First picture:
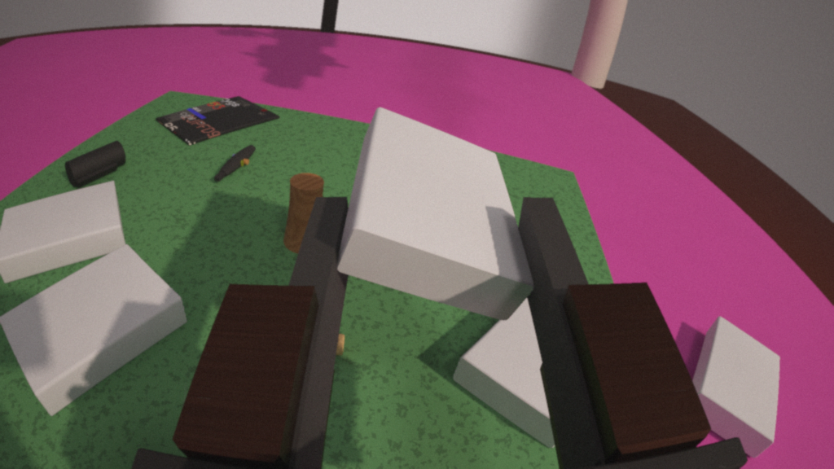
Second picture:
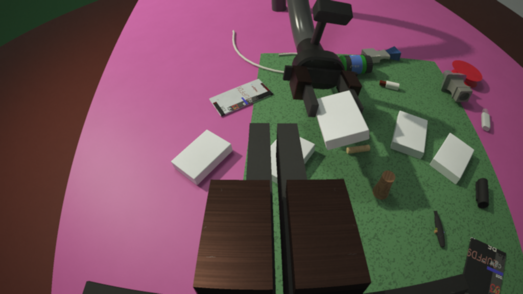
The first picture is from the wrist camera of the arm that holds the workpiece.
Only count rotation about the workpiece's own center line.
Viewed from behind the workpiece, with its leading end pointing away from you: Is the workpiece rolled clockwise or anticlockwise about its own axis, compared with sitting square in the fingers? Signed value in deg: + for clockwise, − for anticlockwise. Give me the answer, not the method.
+23
